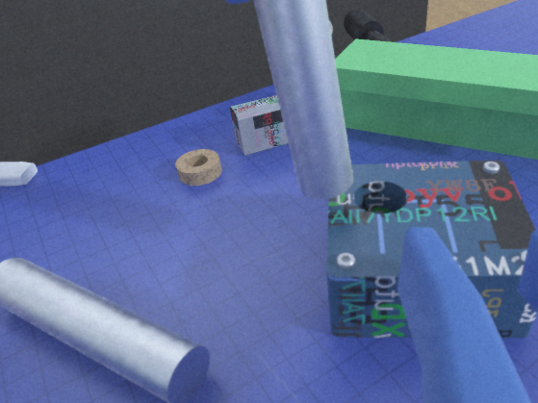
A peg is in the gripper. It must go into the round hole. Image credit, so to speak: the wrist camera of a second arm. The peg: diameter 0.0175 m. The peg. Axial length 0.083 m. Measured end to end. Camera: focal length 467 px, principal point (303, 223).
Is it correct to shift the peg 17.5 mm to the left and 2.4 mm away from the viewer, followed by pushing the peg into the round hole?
Not yet. That move goes the wrong way. Swing the peg's tail end 7° to the right, pivoting on its bottom. Move the peg 17.5 mm to the right and 2.4 mm away from the viewer. Then guide it straight in.
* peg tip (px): (326, 182)
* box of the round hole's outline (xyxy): [353, 181, 407, 213]
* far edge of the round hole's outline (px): (379, 181)
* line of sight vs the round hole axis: 52°
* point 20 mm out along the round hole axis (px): (382, 144)
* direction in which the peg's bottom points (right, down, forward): [0.19, 0.76, 0.62]
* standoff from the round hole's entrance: 8.0 mm
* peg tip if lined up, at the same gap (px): (381, 177)
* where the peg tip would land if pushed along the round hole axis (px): (327, 202)
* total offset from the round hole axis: 17.7 mm
